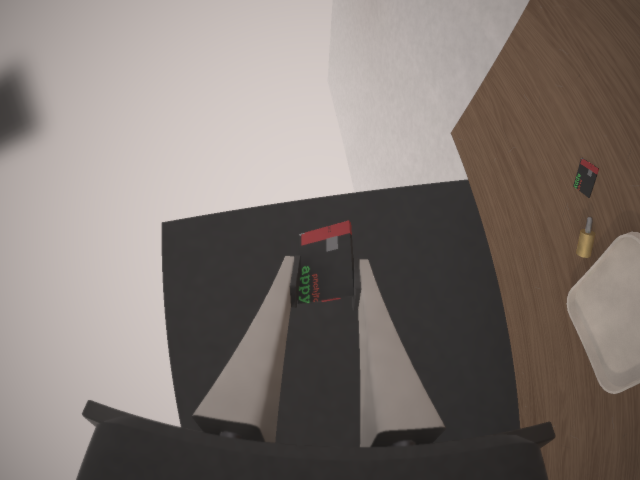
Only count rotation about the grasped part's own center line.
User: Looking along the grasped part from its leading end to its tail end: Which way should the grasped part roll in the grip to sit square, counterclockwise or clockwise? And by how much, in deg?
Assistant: counterclockwise, 28°

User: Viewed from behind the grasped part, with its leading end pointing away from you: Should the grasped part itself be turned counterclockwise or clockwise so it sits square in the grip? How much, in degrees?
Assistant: clockwise, 28°

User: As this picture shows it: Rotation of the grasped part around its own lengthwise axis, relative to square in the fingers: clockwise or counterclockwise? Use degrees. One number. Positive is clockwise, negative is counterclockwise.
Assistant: -28

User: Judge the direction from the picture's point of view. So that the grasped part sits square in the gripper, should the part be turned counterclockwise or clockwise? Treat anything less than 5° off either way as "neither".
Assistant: clockwise
